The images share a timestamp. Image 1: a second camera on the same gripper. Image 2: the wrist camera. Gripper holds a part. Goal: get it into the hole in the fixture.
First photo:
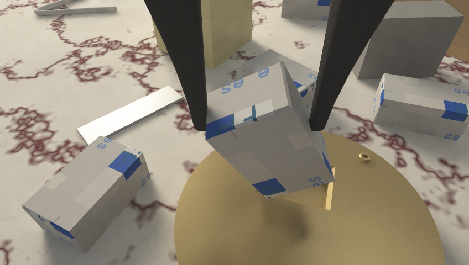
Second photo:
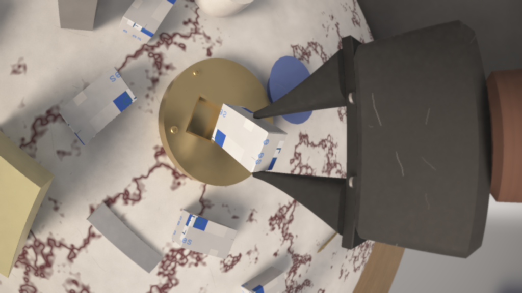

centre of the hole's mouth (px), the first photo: [296, 178]
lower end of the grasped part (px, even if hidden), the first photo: [296, 169]
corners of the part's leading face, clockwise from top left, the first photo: [265, 160], [323, 141], [333, 180], [269, 197]
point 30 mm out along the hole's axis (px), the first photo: [305, 135]
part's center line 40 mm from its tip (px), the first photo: [255, 115]
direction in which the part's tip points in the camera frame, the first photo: [0.48, 0.54, 0.69]
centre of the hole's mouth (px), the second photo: [206, 118]
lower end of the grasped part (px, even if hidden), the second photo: [227, 121]
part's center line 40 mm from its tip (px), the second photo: [261, 146]
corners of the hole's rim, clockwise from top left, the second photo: [201, 95], [222, 107], [211, 140], [188, 130]
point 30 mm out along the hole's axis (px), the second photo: [226, 114]
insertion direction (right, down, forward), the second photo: [-0.66, 0.00, 0.75]
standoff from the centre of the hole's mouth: 1.8 cm
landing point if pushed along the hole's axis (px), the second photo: [215, 123]
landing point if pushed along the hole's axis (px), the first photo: [291, 193]
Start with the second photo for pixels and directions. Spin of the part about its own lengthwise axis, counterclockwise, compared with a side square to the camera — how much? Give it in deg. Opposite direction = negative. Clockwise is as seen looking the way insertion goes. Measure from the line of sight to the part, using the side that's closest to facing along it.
+23
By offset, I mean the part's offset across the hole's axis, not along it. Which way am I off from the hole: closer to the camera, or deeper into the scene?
Deeper into the scene.
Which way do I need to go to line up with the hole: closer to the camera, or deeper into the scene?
Closer to the camera.
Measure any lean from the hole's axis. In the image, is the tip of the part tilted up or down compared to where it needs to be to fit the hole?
up
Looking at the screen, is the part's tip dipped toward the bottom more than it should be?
No
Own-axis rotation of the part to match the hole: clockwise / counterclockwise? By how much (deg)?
clockwise, 18 degrees
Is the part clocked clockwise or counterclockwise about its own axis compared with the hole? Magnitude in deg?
counterclockwise, 18 degrees
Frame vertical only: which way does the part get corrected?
Toward the top
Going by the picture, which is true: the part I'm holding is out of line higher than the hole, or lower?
lower
